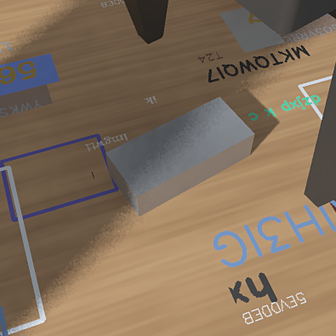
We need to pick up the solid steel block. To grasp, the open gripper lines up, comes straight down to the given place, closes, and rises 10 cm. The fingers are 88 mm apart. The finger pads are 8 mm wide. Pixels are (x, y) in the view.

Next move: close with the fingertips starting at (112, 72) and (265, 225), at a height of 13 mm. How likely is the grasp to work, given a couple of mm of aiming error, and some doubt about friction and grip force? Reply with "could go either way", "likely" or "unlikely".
could go either way
